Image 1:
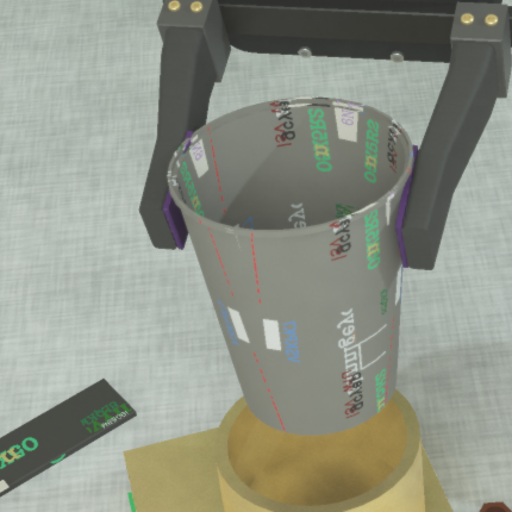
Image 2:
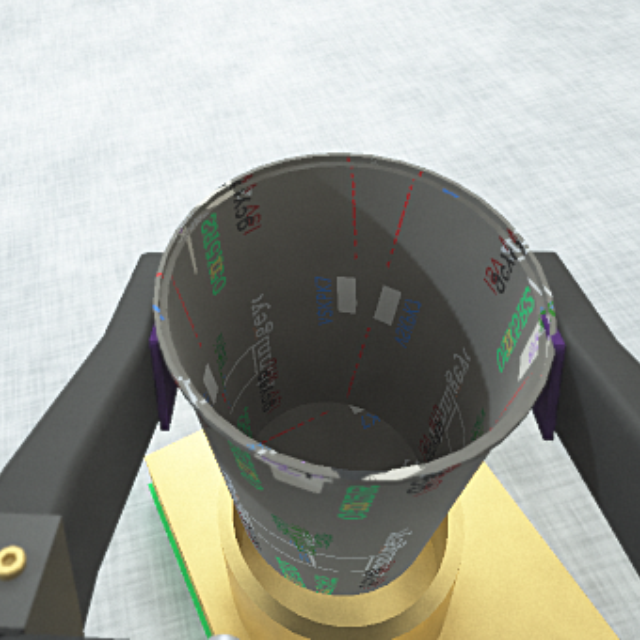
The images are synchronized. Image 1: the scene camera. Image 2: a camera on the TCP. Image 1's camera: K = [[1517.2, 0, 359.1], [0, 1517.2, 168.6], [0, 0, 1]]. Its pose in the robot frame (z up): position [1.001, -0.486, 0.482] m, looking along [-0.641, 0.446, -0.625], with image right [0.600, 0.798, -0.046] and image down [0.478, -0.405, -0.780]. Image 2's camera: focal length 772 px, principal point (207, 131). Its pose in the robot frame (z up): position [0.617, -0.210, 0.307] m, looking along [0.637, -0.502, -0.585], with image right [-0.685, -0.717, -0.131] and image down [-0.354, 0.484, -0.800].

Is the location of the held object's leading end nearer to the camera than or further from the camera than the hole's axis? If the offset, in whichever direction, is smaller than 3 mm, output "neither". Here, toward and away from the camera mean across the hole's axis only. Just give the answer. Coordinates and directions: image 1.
Further
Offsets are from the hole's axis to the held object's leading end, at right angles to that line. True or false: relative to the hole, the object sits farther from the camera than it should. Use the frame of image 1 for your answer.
True
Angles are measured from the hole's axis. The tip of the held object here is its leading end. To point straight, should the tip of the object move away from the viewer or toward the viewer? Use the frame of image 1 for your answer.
away
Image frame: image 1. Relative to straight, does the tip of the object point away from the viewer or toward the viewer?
toward
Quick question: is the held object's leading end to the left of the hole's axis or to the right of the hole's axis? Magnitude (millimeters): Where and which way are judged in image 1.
Right, 3.2 mm
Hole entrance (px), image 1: (317, 437)
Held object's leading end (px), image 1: (320, 382)
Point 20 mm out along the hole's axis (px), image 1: (312, 395)
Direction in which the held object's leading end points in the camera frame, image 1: [0.09, 0.84, 0.54]
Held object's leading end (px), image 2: (332, 489)
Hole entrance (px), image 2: (337, 506)
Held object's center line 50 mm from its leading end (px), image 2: (339, 394)
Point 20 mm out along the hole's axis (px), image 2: (338, 474)
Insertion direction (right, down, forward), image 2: [0.10, 0.76, 0.64]
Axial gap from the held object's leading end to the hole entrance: 21.9 mm
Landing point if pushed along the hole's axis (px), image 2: (332, 523)
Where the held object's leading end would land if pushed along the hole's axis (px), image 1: (325, 428)
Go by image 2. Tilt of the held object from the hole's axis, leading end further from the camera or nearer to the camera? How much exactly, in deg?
Further, 1°
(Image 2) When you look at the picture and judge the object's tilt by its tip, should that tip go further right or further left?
The tip should go further right.
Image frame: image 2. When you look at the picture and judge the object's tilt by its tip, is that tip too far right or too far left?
The tip is too far left.
